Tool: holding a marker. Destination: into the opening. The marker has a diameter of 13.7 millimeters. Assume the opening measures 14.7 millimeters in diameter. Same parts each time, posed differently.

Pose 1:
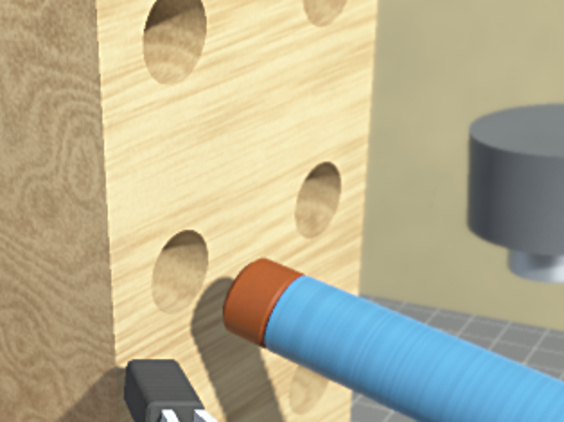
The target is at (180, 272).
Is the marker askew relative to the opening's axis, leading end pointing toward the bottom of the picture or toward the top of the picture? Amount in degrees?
up, 7 deg
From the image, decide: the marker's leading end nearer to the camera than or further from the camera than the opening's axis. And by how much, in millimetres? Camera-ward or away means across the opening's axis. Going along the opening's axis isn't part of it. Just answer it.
further, 7 mm
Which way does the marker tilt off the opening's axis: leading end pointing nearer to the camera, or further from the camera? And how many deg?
nearer, 9 deg
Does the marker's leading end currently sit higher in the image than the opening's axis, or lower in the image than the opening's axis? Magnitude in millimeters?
0 mm
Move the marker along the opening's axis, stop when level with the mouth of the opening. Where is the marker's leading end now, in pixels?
(203, 281)
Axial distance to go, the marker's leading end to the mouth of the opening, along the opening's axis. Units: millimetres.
8 mm

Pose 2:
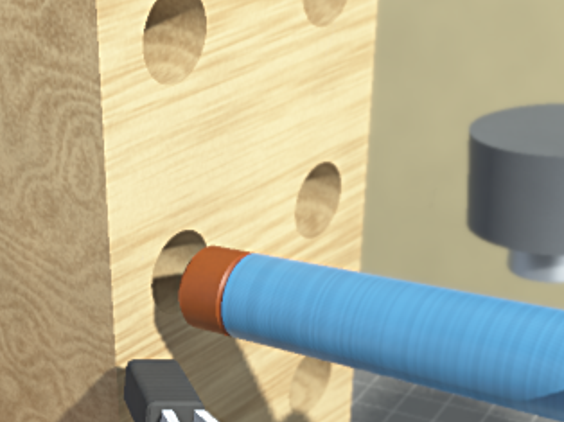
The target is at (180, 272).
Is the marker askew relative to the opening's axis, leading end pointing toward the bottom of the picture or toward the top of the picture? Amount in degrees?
down, 4 deg
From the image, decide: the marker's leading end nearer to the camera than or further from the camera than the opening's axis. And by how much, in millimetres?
nearer, 2 mm
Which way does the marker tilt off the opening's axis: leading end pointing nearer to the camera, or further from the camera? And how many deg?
nearer, 1 deg
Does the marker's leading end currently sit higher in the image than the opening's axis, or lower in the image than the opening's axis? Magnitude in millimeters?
lower, 1 mm
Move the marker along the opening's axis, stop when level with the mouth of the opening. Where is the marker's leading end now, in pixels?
(169, 276)
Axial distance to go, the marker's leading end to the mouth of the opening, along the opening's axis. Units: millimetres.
7 mm

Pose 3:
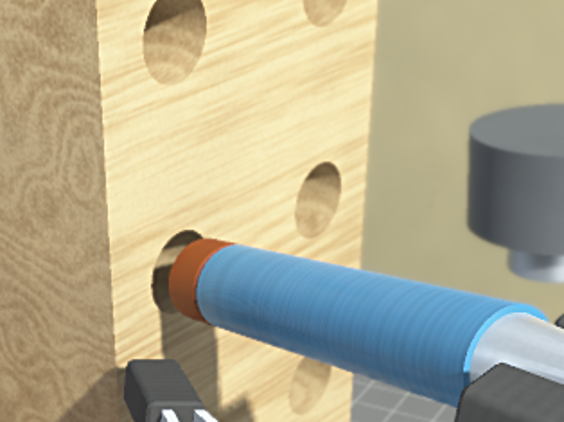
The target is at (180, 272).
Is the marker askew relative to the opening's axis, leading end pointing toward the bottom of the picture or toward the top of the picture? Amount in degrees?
down, 1 deg
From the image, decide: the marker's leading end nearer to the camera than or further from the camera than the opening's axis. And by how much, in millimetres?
0 mm
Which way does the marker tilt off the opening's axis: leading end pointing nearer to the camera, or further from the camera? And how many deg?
further, 18 deg
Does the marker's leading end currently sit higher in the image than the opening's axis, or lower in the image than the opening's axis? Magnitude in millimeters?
0 mm
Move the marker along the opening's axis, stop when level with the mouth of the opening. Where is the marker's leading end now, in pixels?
(180, 272)
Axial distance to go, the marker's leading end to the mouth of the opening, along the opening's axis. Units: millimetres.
4 mm

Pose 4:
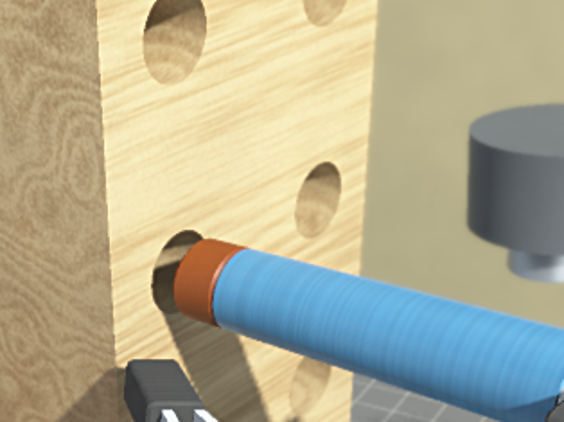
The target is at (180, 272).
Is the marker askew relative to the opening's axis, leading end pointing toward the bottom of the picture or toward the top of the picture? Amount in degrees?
0 deg
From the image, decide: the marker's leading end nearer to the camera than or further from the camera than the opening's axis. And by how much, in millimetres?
0 mm
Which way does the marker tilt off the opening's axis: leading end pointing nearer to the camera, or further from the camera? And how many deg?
0 deg
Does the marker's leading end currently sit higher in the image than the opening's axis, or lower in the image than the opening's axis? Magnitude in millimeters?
0 mm
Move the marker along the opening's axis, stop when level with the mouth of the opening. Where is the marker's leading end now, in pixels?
(180, 272)
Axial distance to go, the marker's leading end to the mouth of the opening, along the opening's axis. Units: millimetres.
3 mm

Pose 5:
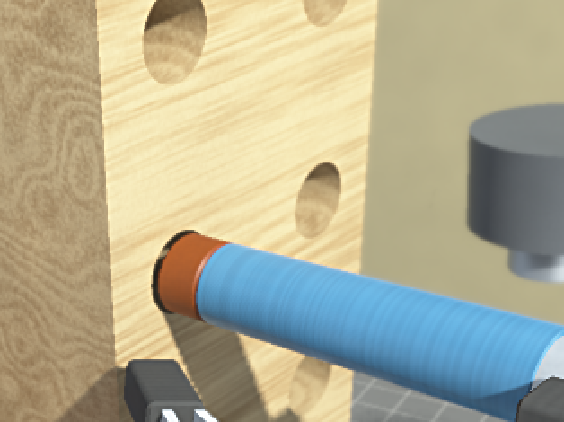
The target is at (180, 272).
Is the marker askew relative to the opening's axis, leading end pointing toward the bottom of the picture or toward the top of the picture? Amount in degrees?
0 deg
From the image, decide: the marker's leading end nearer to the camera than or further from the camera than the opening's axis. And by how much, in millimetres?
0 mm
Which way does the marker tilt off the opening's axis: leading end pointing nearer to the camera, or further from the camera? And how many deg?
0 deg
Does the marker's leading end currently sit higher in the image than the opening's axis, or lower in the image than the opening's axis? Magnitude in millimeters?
0 mm
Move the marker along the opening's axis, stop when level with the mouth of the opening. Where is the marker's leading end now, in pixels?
(180, 271)
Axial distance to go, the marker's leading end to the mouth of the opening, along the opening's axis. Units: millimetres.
0 mm

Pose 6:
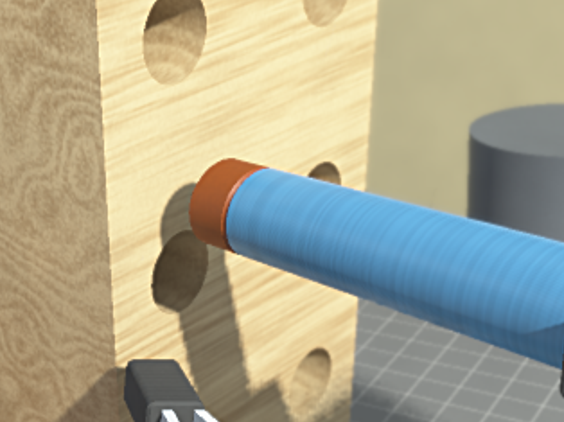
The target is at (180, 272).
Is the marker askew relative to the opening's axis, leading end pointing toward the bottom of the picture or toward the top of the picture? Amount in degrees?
up, 4 deg
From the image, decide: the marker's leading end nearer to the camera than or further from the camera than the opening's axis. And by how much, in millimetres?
nearer, 7 mm
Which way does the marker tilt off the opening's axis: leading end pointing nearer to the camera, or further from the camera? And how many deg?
further, 7 deg
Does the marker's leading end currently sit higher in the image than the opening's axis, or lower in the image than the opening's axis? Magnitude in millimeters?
higher, 13 mm
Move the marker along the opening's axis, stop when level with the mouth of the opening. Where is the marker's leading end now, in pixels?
(176, 191)
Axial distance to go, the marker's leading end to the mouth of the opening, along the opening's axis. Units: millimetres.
8 mm

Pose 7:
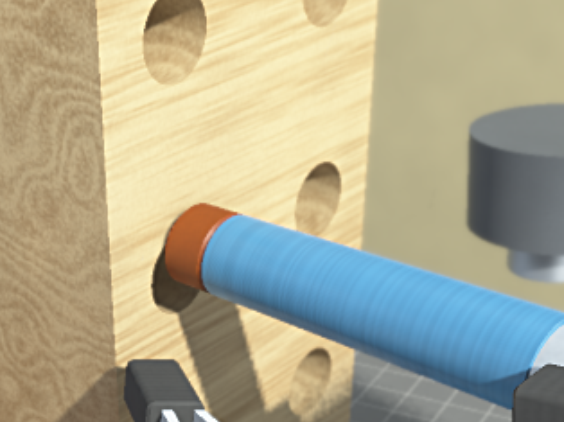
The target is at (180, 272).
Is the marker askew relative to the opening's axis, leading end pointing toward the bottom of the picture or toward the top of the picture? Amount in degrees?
up, 3 deg
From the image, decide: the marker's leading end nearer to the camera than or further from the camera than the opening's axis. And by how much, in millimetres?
nearer, 1 mm
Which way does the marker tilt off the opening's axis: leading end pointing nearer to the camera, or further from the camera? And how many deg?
further, 1 deg
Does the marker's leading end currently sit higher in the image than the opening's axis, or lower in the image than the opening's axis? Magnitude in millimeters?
higher, 5 mm
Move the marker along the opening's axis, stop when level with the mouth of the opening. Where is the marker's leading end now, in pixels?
(186, 240)
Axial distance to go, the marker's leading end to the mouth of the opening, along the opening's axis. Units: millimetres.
1 mm

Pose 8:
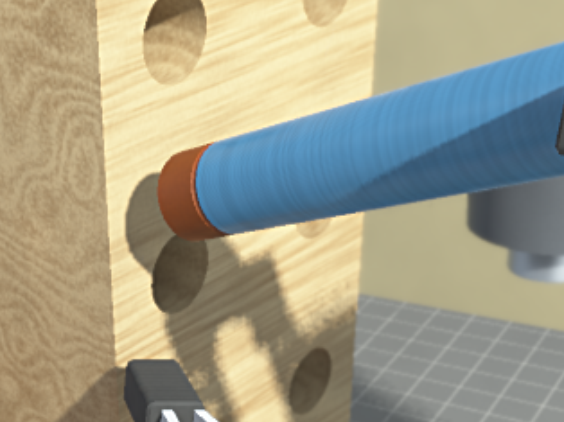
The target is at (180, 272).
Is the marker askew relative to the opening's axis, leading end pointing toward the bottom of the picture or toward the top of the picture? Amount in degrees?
down, 18 deg
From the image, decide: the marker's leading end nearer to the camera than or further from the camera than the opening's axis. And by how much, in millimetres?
nearer, 17 mm
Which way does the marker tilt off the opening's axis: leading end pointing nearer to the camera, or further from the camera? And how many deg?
further, 12 deg
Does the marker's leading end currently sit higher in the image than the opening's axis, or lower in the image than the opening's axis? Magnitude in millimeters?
higher, 12 mm
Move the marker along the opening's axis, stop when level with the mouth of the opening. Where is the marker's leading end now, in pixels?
(140, 186)
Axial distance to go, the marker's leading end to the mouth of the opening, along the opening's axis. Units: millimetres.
9 mm
